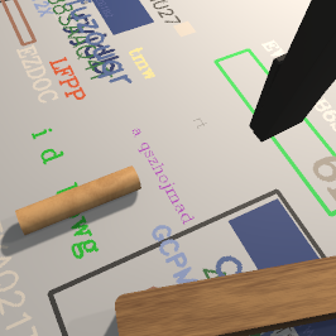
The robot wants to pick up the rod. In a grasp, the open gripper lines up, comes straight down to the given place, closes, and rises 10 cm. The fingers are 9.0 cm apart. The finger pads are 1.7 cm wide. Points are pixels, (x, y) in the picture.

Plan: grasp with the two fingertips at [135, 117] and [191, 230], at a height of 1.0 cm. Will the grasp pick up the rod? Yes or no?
No
